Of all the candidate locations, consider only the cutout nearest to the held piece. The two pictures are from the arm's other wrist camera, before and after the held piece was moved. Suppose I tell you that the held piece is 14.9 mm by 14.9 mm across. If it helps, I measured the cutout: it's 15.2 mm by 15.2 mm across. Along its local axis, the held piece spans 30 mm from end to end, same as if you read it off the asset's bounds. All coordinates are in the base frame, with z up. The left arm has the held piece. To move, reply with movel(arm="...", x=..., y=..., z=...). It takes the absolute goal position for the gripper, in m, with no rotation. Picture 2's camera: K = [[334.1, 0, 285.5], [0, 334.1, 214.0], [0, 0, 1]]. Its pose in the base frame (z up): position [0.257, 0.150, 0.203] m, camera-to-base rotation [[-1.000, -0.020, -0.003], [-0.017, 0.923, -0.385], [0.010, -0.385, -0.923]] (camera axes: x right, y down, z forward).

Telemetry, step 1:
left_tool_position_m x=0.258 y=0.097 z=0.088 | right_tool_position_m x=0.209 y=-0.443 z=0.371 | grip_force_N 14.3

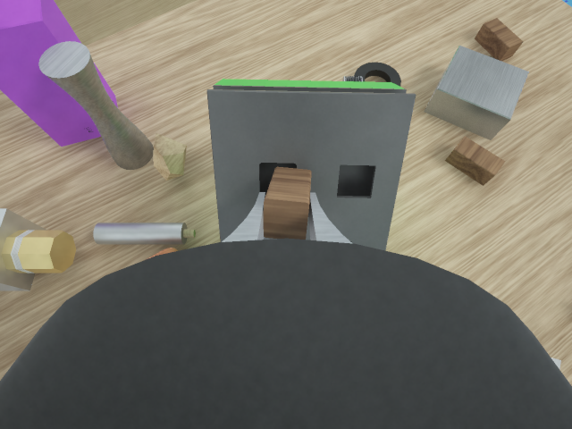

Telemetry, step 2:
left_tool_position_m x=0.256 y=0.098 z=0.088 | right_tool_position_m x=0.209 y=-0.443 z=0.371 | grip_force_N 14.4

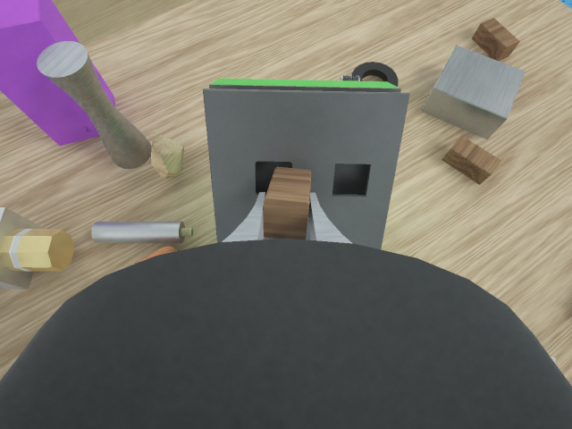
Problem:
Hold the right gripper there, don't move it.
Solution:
movel(arm="right", x=0.209, y=-0.443, z=0.371)
